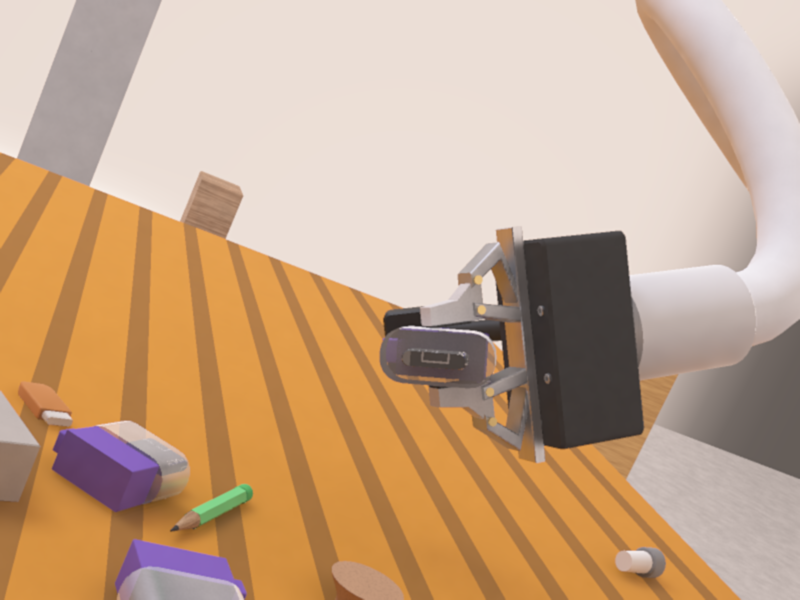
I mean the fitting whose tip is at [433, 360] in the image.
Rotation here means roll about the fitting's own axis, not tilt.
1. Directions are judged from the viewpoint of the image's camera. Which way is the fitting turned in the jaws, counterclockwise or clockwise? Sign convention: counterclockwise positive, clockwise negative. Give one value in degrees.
-9.7
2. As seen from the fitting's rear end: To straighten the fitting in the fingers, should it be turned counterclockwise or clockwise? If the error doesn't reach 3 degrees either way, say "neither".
Clockwise
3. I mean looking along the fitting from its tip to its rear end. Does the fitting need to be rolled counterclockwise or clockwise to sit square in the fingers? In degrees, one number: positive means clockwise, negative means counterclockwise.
-9.7
